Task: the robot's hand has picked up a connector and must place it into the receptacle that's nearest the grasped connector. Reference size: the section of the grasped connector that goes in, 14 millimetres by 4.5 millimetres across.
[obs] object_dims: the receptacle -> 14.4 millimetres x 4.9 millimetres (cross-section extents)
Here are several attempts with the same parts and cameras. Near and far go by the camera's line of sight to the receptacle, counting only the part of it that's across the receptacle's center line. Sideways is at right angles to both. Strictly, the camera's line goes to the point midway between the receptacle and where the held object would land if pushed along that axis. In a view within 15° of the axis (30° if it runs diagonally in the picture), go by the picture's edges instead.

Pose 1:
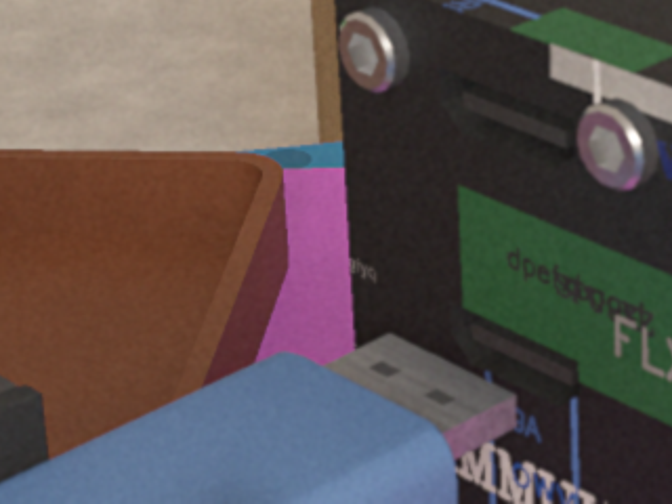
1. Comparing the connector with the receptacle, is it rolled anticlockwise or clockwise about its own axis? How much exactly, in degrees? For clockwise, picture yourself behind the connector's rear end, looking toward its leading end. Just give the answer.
0°
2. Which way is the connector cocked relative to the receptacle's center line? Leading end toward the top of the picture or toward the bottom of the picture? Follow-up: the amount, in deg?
0°
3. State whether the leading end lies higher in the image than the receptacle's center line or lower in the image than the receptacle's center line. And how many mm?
0.0 mm
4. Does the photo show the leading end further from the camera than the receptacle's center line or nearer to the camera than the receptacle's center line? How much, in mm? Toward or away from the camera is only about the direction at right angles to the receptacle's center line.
0.0 mm
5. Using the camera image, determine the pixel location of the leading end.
[454, 388]
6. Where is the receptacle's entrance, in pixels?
[513, 357]
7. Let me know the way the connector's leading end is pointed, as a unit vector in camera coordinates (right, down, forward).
[0.71, -0.28, 0.64]

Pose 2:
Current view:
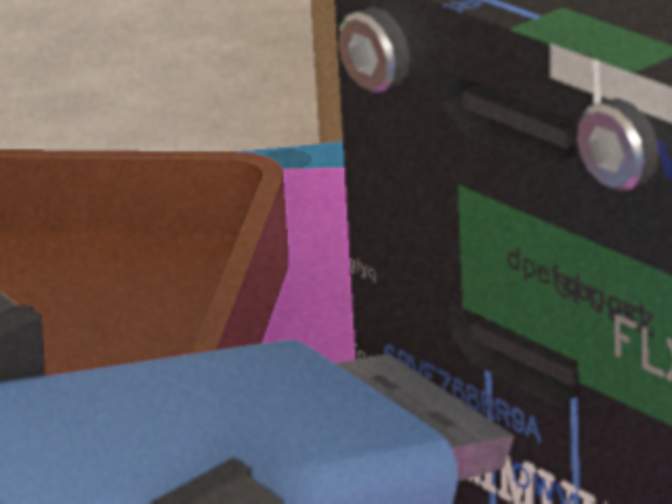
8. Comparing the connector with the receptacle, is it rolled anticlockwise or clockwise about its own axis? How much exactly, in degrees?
7° clockwise
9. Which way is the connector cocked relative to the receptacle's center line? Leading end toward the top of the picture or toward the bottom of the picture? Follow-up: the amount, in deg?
11° down
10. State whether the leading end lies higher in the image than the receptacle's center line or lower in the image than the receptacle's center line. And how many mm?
1.8 mm lower
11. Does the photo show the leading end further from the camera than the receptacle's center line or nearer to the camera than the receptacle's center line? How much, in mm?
1.6 mm further
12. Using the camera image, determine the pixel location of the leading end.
[444, 420]
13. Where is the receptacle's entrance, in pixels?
[513, 357]
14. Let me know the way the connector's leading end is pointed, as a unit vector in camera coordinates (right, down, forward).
[0.67, -0.02, 0.75]
